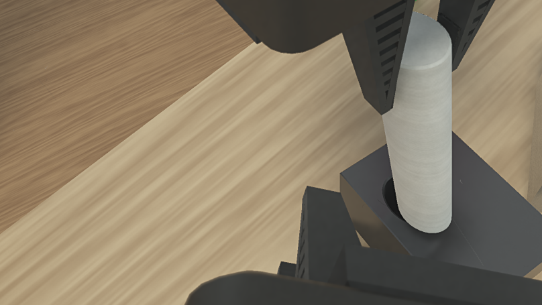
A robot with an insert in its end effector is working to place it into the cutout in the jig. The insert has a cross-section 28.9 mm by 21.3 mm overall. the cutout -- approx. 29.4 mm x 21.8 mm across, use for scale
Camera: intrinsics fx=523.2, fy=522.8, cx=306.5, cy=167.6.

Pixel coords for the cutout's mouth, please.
(410, 198)

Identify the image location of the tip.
(424, 209)

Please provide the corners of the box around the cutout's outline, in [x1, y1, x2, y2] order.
[384, 174, 436, 223]

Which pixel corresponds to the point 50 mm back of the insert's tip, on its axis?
(418, 150)

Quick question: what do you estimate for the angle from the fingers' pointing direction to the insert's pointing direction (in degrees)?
11 degrees

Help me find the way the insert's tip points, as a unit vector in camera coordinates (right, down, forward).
[0.23, 0.53, 0.82]

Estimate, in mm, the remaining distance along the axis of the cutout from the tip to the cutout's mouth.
3.4 mm

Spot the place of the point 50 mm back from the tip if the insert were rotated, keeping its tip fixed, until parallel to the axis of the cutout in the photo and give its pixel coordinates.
(441, 150)

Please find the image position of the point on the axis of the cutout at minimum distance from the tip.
(410, 195)

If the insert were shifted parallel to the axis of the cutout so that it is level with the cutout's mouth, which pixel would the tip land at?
(423, 212)

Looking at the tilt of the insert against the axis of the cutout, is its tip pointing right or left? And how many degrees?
right, 10 degrees

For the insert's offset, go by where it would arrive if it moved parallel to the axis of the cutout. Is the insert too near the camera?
Yes

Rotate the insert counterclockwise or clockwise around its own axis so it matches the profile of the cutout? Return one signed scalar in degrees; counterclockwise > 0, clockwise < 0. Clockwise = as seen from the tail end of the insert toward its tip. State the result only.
-1
